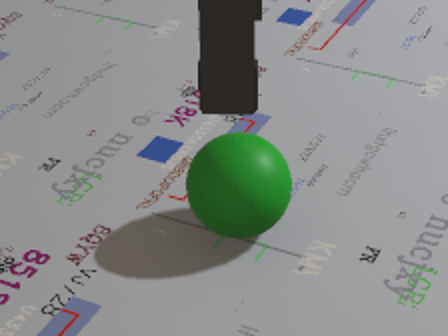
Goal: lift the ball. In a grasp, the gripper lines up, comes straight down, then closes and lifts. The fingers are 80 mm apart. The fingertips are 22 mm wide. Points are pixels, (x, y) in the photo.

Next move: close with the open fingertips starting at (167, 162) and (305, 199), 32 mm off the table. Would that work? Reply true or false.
true
